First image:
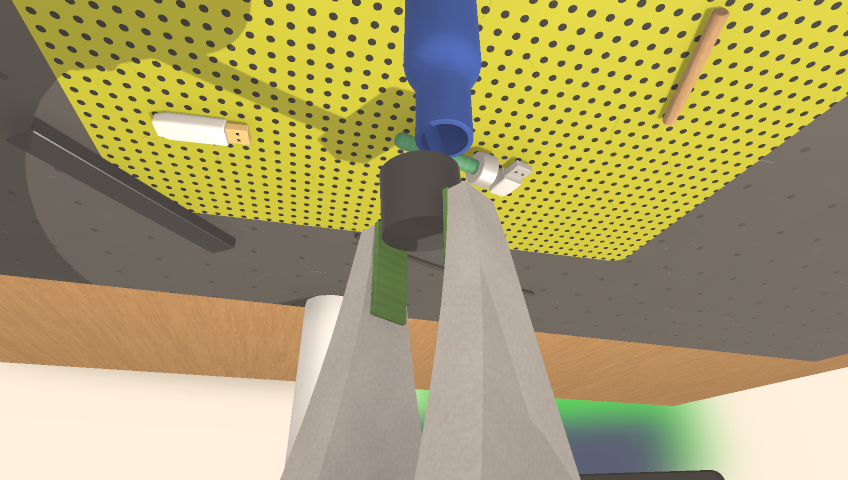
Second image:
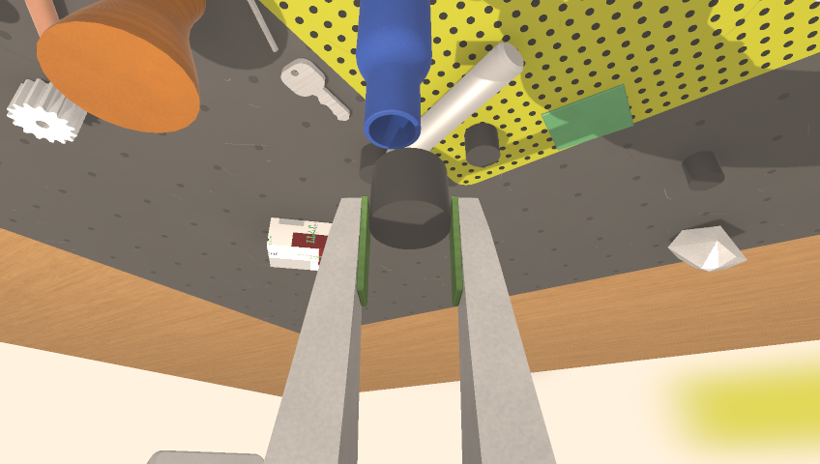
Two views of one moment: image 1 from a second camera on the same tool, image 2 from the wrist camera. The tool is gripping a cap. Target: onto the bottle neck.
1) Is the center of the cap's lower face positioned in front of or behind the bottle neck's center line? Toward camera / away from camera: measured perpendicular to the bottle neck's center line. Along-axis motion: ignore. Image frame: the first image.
in front
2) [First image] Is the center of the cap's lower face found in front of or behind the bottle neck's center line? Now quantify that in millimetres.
in front, 0.6 mm
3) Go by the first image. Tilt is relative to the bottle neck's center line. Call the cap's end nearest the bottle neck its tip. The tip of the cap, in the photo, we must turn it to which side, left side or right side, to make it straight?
right
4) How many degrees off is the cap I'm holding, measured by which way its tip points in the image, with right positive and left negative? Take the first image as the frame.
-4°
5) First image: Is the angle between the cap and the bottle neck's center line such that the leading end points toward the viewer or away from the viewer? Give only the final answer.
toward
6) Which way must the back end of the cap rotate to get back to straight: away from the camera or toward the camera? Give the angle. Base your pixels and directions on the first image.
Toward the camera, 5°
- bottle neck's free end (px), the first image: [444, 140]
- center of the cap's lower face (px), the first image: [419, 172]
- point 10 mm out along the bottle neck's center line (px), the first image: [445, 171]
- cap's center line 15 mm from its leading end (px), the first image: [423, 226]
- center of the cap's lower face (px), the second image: [409, 174]
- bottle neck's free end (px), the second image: [392, 131]
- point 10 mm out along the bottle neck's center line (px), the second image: [391, 161]
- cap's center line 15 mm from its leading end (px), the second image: [409, 219]
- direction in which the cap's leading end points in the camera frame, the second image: [-0.01, -0.82, 0.57]
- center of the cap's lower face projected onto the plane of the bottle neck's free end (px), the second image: [409, 142]
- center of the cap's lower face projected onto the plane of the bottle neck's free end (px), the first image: [419, 139]
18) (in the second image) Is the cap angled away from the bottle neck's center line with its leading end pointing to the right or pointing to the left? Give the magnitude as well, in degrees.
0°
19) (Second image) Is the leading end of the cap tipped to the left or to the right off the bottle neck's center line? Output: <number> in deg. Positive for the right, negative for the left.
0
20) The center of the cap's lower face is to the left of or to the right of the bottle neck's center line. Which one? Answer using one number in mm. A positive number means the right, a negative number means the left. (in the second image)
4.7
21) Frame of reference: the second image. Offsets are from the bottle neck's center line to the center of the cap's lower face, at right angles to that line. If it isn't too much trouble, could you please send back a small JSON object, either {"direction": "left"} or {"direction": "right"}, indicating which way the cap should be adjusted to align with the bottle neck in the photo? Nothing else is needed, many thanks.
{"direction": "left"}
